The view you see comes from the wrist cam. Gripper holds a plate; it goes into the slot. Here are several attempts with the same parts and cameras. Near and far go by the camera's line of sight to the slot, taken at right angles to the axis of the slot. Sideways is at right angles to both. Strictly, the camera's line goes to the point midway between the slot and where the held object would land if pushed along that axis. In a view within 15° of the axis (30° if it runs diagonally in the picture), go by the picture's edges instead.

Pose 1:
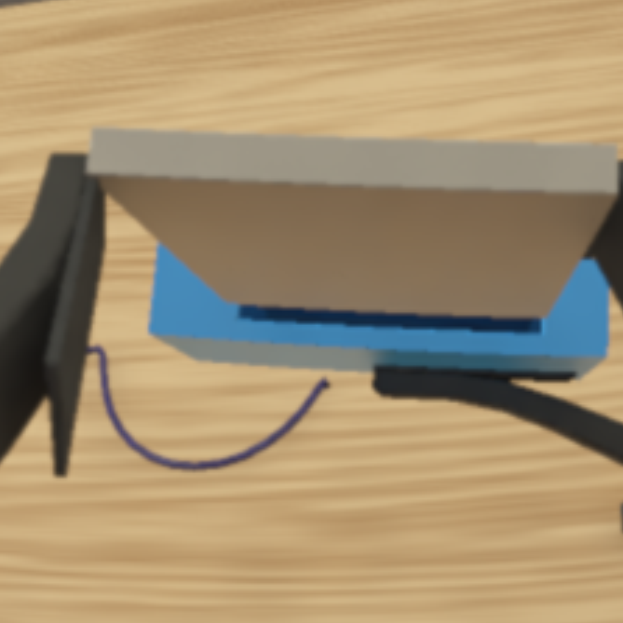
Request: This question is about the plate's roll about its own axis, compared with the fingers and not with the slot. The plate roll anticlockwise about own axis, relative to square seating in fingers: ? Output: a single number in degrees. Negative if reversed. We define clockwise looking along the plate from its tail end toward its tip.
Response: -5

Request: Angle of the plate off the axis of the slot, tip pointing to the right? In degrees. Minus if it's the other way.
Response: 0

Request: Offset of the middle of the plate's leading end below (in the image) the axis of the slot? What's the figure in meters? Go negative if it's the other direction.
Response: -0.0001

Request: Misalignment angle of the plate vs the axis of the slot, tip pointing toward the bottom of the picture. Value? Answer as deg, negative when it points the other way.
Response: 0

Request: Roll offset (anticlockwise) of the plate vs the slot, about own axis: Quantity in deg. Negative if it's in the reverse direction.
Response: 0
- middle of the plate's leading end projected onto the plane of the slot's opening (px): [390, 310]

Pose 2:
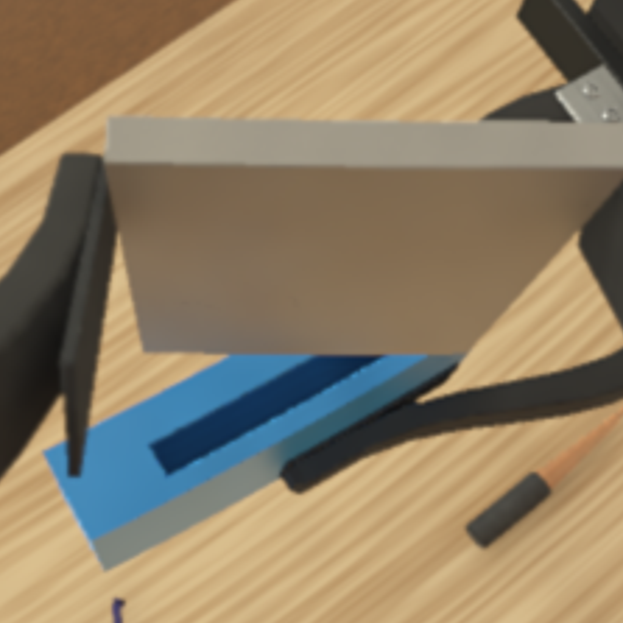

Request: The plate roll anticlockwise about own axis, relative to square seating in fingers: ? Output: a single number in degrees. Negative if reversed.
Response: 0

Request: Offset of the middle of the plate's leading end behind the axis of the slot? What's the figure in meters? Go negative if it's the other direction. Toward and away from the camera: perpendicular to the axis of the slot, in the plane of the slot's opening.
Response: 0.0047

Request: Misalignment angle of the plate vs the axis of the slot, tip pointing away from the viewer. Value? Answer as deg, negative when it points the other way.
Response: 5

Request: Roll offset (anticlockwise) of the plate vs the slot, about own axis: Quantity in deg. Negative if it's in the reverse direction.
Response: -30
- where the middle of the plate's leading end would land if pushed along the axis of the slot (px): [299, 360]

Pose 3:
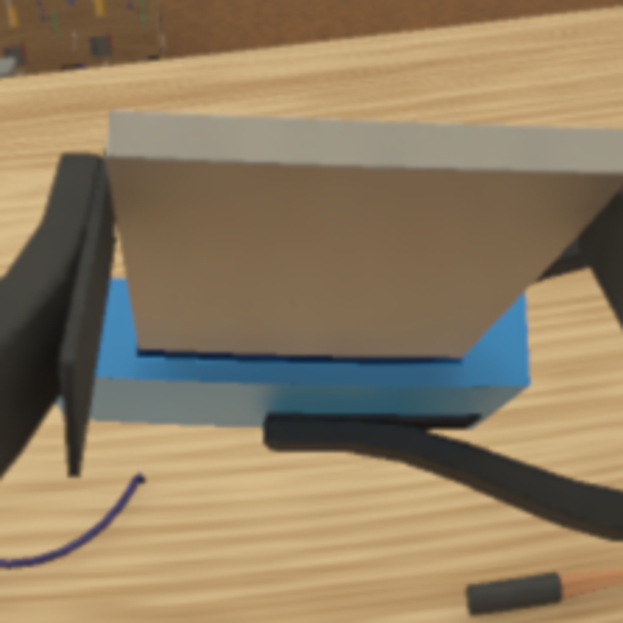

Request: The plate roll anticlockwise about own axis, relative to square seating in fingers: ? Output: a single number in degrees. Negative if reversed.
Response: -1

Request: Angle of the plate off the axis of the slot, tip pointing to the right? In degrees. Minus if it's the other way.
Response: -1

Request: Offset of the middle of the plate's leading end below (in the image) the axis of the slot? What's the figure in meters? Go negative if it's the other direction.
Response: 0.0000

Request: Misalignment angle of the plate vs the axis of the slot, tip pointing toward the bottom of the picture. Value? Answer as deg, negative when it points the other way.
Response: 0

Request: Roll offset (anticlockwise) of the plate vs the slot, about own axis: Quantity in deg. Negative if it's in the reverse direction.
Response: 0
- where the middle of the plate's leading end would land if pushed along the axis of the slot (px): [300, 344]

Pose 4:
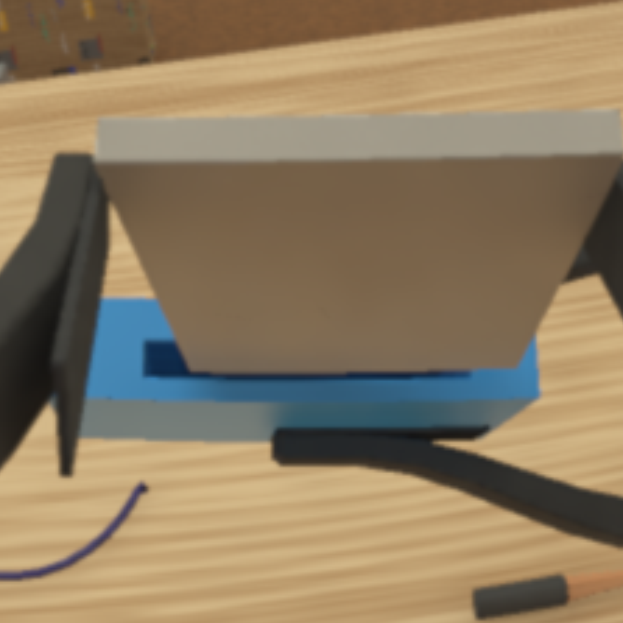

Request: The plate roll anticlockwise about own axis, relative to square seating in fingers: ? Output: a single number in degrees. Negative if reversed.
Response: -1

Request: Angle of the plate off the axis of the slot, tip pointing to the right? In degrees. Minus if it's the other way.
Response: 6

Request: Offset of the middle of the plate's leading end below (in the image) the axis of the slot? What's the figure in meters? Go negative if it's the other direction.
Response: 0.0001

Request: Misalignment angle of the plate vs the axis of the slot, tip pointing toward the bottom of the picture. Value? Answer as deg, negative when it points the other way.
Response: 3

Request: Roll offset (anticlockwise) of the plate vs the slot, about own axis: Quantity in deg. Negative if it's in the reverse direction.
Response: -1
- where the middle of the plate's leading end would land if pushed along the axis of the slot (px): [351, 361]

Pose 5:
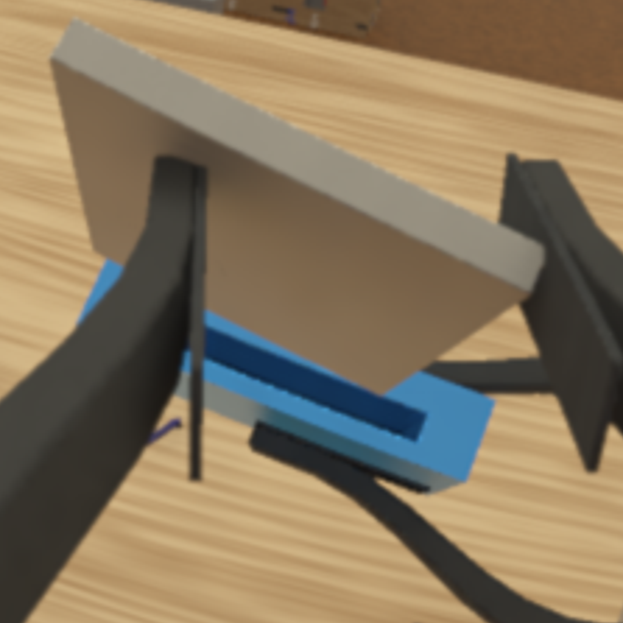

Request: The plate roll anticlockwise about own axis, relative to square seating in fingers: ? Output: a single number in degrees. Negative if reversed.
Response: -26

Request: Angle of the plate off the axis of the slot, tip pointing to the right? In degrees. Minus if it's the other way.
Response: -3

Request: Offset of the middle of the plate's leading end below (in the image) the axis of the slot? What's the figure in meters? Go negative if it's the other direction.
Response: -0.0058

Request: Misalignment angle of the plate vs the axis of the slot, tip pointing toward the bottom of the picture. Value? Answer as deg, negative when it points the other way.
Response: -1

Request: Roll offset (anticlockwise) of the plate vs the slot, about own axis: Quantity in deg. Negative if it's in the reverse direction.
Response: -4
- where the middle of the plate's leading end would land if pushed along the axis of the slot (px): [240, 352]

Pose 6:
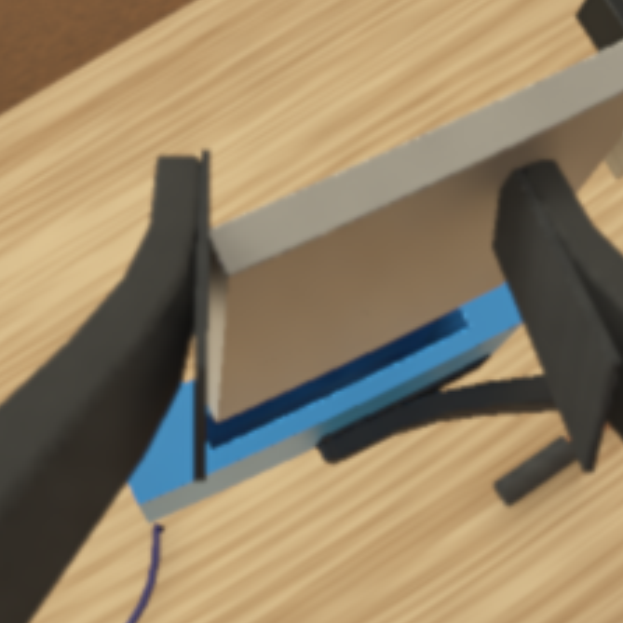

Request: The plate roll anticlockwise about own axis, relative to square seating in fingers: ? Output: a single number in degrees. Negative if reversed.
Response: 26

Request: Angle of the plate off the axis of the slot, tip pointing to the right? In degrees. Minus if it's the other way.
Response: 0

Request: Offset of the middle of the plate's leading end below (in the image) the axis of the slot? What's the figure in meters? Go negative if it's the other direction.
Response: 0.0000

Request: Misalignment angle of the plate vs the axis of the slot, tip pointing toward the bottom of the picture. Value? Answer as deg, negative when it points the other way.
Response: 0

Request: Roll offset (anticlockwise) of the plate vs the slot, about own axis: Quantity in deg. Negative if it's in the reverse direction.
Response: 0
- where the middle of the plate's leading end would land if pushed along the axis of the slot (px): [338, 373]

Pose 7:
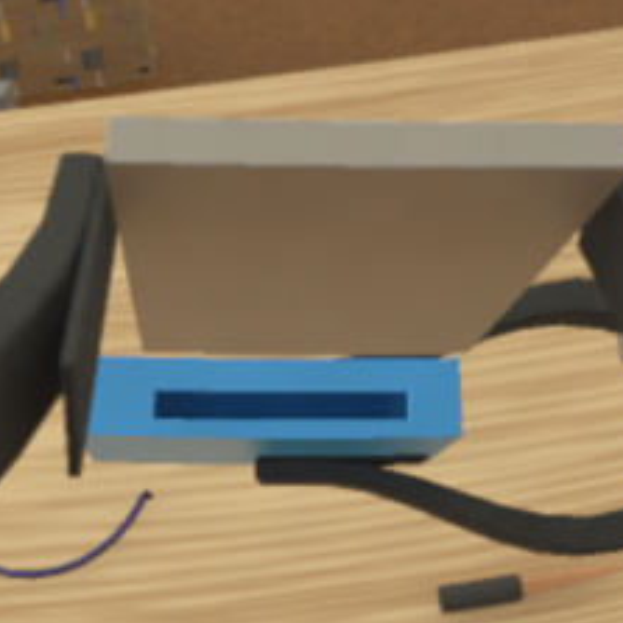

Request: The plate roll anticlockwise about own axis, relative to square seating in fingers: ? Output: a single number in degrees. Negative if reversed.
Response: 0

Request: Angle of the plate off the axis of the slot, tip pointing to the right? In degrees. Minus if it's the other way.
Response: 0

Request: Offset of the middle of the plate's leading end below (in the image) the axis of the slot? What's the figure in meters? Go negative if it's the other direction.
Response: 0.0000

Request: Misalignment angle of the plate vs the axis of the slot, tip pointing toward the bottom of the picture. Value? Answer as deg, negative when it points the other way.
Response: 0

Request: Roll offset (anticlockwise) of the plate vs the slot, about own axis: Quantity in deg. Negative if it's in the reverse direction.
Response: 0
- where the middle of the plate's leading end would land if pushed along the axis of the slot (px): [281, 406]

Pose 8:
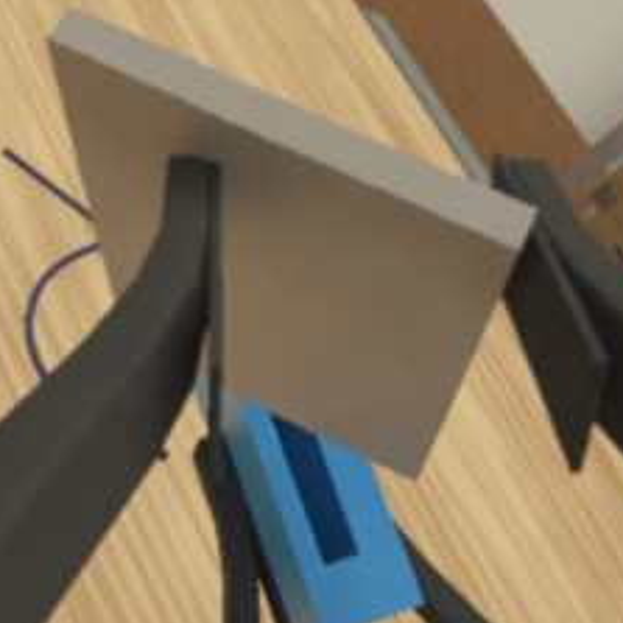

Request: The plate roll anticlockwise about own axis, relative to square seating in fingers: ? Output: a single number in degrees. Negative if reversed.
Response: -29

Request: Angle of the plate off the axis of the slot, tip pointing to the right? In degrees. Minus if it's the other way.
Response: 8

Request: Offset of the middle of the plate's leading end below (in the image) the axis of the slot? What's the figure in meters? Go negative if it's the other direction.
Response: -0.0002

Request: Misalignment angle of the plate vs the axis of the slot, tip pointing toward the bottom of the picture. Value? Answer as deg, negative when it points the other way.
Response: 7

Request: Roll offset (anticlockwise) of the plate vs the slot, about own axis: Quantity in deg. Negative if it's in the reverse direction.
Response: 42
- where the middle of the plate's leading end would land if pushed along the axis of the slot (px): [265, 408]
